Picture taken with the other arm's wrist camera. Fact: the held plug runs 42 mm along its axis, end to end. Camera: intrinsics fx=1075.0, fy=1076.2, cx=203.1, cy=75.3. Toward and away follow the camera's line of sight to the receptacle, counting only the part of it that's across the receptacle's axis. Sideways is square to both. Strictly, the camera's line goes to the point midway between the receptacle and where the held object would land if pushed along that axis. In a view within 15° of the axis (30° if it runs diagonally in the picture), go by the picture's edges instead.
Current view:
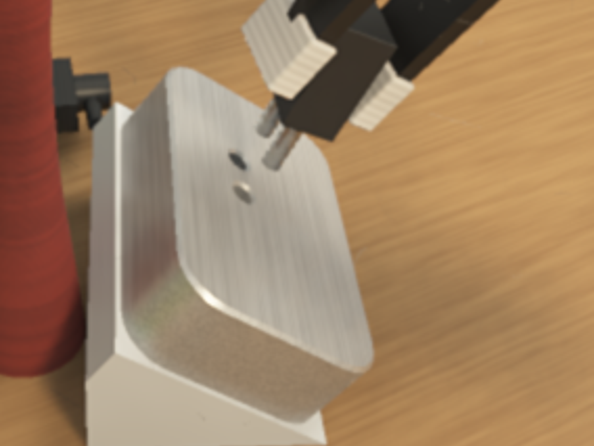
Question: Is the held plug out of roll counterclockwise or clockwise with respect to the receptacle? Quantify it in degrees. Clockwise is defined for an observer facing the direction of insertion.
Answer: 2° counterclockwise
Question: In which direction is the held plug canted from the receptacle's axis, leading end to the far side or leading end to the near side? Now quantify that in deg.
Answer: 5° to the far side
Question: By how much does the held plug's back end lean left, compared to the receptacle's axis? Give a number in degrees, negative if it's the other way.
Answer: 10
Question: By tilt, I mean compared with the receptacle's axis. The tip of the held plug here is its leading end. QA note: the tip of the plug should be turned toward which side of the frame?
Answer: Left
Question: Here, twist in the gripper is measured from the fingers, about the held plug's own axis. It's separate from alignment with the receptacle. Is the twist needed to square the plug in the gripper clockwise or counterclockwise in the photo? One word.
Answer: counterclockwise
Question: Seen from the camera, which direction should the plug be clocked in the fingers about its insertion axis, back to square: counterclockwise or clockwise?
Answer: counterclockwise
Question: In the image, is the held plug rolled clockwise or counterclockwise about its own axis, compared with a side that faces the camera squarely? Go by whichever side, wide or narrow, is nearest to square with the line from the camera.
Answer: Counterclockwise
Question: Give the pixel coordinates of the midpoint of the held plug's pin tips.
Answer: (266, 147)
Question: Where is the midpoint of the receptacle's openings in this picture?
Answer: (241, 175)
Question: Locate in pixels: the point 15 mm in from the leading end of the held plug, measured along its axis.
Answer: (297, 99)
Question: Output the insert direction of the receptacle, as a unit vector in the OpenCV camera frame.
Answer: [-0.60, 0.68, 0.43]
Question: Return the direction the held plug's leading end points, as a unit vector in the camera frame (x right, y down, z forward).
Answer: [-0.44, 0.76, 0.49]
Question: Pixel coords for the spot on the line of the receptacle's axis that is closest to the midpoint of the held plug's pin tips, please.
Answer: (267, 149)
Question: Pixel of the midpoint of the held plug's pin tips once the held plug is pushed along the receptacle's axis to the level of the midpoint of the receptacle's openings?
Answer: (240, 174)
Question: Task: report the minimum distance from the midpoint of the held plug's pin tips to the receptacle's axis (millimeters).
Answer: 0
